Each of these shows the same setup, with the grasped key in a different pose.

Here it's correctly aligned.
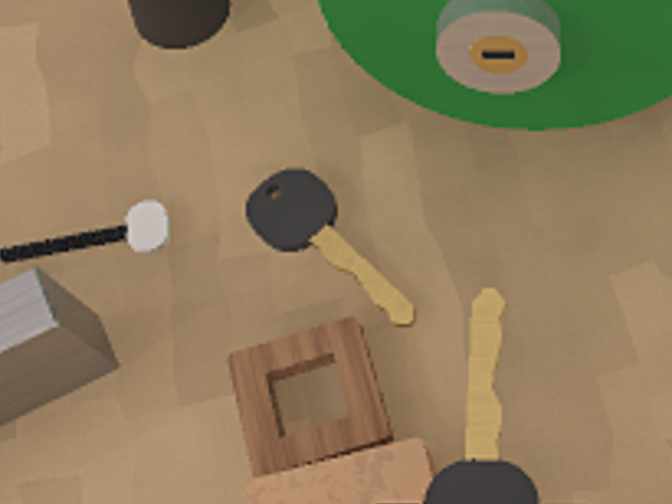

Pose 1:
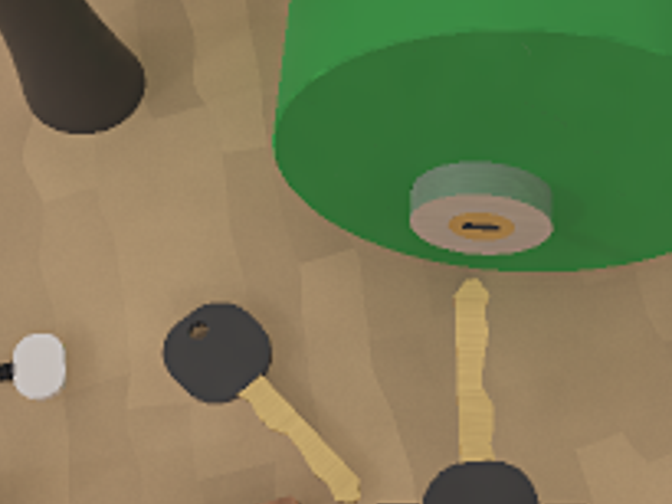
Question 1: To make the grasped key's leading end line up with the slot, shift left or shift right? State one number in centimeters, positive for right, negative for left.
+0.13
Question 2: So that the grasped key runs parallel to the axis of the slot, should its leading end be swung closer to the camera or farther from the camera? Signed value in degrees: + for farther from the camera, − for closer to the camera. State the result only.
+4
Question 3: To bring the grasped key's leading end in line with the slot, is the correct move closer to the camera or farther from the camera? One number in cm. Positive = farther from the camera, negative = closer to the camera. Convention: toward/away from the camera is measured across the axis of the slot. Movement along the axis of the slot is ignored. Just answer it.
-0.06
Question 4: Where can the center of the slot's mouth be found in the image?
(481, 226)
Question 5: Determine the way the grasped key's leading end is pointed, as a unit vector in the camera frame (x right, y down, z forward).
[-0.05, -0.97, 0.22]

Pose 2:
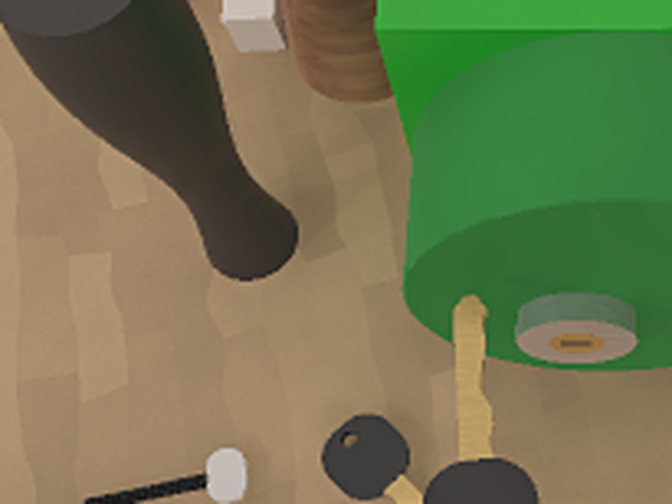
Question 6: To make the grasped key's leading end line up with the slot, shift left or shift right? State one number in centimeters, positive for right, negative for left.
+2.24
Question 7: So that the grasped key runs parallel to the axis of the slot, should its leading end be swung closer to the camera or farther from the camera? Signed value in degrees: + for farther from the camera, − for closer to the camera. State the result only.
-4
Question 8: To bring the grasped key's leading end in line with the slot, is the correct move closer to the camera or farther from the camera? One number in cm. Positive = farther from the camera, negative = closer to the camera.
+2.43
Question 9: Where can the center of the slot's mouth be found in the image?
(576, 343)
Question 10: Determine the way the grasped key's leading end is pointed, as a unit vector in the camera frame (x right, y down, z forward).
[-0.08, -0.90, 0.42]

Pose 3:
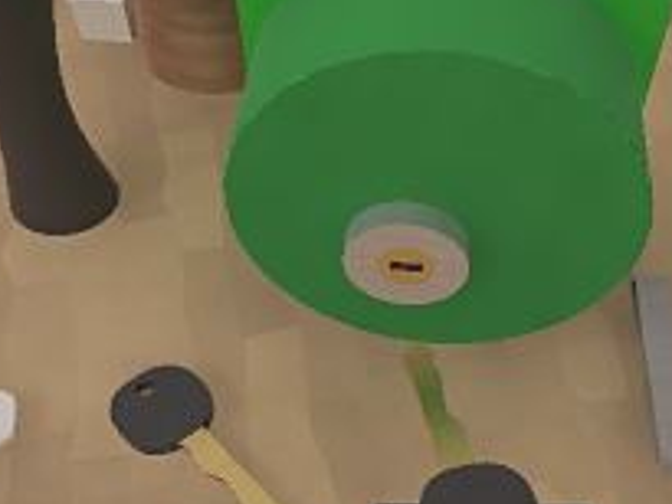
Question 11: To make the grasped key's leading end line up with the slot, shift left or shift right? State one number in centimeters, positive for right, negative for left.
-0.31
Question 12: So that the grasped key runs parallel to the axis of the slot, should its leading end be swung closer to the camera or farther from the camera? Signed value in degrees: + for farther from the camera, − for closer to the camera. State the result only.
-12
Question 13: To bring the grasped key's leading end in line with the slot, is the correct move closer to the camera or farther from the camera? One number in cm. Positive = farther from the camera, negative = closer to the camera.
-0.47
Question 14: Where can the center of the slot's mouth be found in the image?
(406, 266)
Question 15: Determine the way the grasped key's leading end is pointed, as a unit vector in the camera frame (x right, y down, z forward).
[-0.36, -0.67, 0.65]

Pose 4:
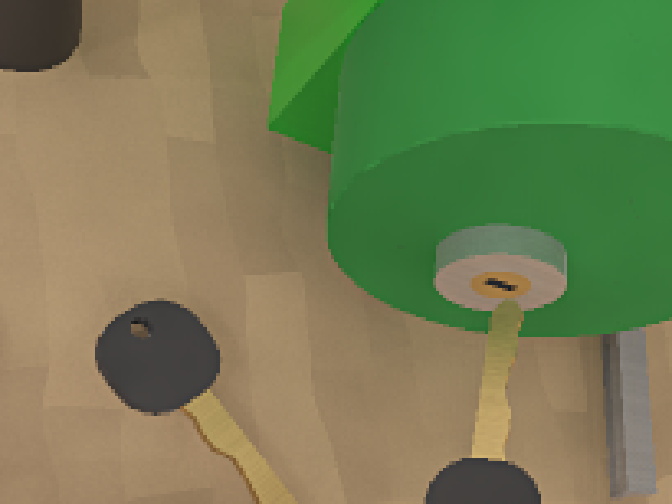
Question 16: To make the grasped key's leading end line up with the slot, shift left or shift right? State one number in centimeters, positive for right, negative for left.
-0.20
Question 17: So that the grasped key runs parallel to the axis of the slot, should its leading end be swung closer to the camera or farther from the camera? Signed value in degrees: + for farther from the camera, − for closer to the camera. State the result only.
-5
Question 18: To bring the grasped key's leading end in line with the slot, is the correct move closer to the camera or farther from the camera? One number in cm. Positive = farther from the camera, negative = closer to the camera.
+0.25
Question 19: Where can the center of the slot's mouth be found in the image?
(500, 284)
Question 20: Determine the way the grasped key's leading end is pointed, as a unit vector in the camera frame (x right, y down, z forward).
[0.10, -0.89, 0.45]

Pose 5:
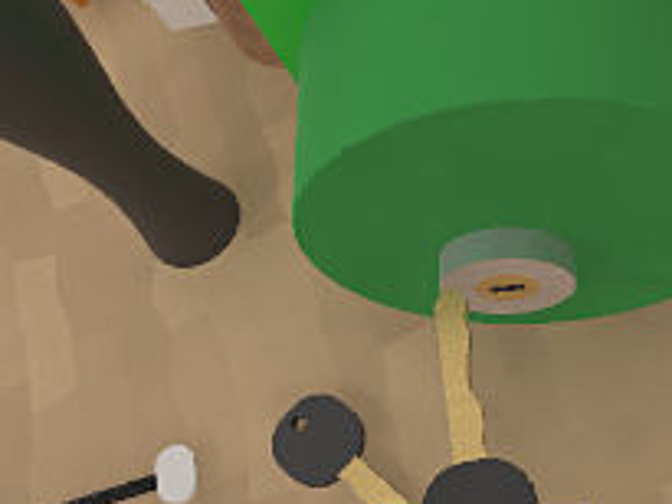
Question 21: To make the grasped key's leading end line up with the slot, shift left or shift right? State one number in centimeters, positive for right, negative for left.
+1.10
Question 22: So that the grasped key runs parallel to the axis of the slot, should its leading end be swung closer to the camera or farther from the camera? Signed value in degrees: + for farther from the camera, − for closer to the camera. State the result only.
+1
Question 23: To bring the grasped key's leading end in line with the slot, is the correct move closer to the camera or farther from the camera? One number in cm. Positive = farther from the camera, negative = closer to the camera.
+0.36
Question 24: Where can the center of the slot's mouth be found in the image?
(507, 288)
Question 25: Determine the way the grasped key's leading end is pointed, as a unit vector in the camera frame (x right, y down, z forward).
[-0.16, -0.94, 0.31]

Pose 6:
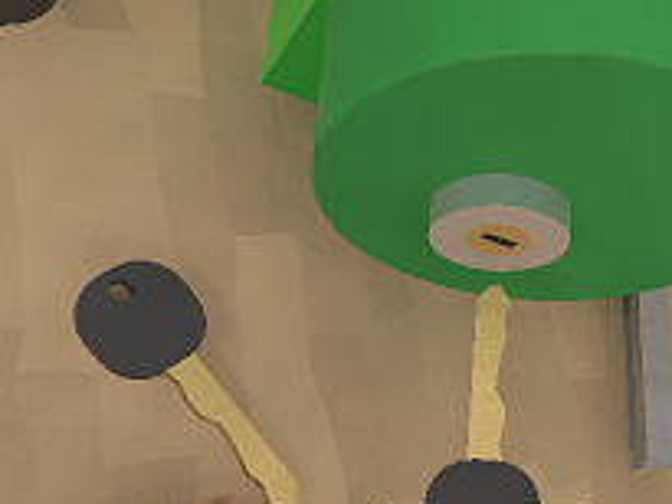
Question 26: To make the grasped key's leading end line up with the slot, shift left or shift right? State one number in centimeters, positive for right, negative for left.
+0.06
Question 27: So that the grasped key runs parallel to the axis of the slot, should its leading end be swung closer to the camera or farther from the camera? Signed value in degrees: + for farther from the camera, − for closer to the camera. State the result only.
+2
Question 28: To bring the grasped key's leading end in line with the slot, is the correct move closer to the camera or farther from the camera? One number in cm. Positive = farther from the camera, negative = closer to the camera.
-0.48
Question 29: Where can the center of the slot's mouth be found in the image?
(499, 240)
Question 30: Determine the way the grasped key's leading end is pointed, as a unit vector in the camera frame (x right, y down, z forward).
[0.03, -0.94, 0.33]
